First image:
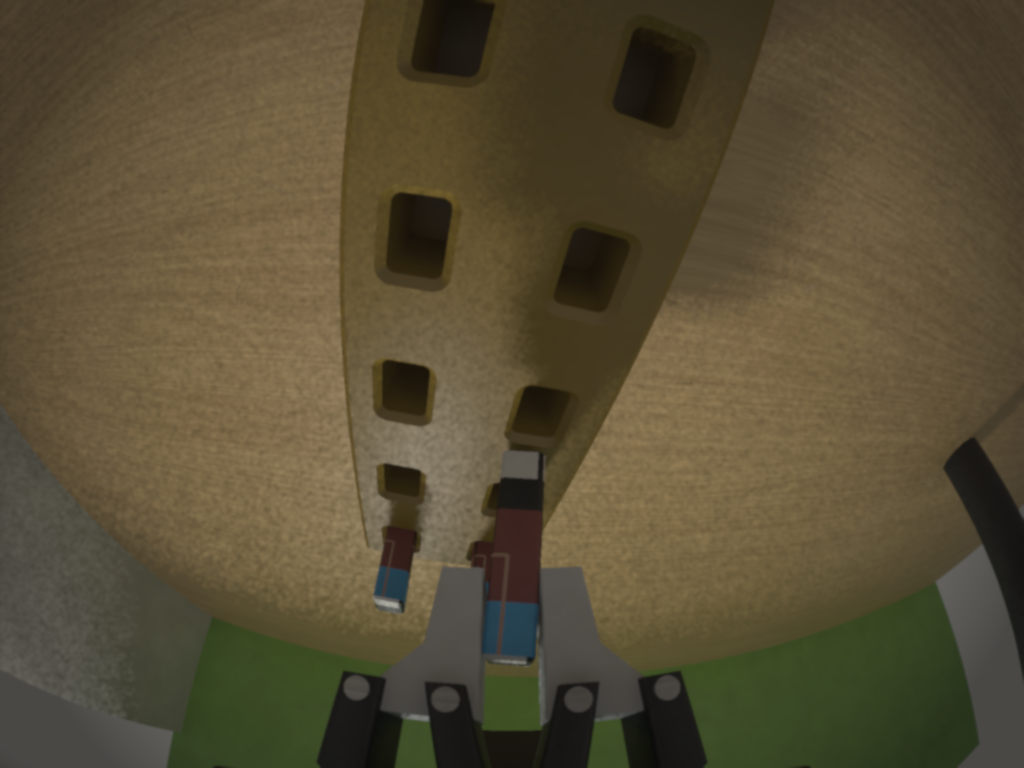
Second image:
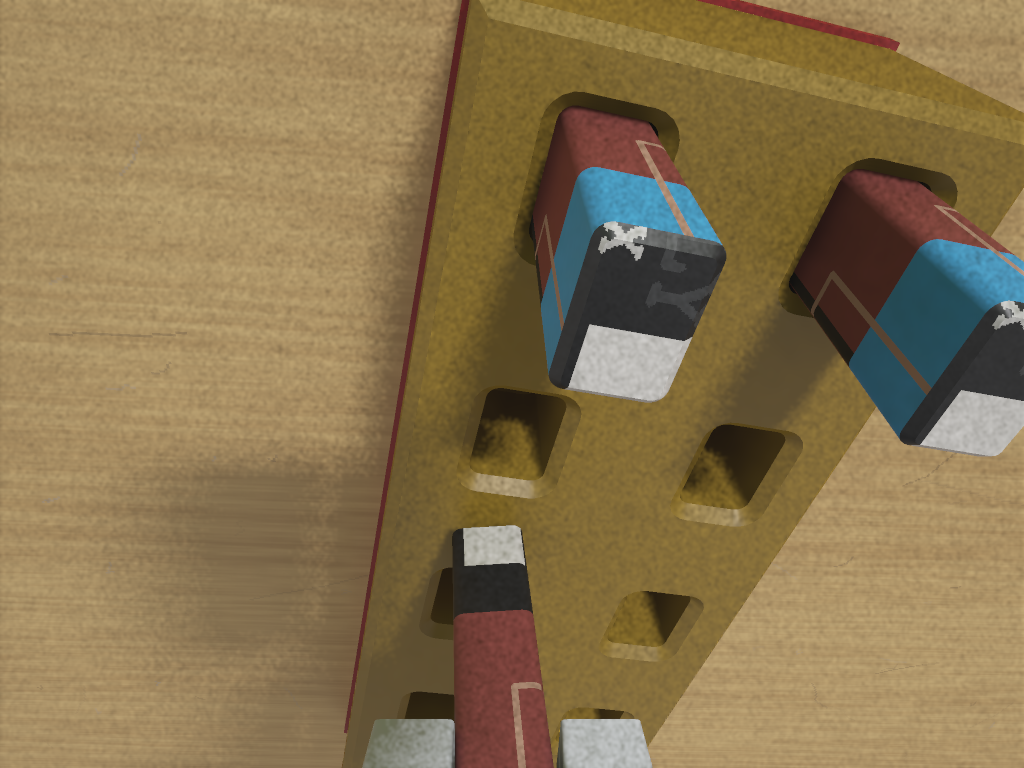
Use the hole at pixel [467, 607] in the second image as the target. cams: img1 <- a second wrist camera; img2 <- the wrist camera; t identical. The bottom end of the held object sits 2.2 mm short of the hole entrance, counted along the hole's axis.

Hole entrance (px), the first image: (540, 418)
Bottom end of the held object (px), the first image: (523, 465)
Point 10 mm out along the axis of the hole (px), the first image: (541, 452)
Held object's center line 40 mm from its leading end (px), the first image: (511, 627)
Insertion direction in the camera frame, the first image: [0.02, -0.65, 0.76]
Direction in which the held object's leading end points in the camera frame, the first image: [0.08, -0.72, 0.69]
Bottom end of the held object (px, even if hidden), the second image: (487, 560)
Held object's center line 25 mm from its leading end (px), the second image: (498, 716)
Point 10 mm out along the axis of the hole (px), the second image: (466, 664)
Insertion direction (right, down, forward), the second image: [-0.02, -0.59, 0.81]
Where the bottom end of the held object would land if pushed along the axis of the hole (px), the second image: (487, 548)
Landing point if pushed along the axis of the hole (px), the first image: (523, 458)
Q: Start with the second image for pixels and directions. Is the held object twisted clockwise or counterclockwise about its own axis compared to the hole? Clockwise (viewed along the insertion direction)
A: Counterclockwise
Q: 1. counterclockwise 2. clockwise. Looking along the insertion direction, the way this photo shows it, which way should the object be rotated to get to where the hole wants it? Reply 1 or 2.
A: 2
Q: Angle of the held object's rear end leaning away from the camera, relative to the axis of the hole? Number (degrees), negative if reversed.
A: -6
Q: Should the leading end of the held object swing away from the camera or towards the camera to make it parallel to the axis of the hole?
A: Towards
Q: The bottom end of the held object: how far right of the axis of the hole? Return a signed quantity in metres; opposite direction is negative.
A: 0.0029
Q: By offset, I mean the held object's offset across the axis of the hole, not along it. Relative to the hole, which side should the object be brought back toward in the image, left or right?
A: Left
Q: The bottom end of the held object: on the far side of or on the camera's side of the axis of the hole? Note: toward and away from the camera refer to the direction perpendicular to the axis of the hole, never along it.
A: Camera's side
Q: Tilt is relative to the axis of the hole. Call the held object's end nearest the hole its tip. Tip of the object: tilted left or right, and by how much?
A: Left by 3°
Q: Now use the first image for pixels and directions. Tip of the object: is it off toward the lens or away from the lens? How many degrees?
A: Toward the lens, 5°
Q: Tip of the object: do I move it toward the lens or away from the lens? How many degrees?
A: Away from the lens, 5°
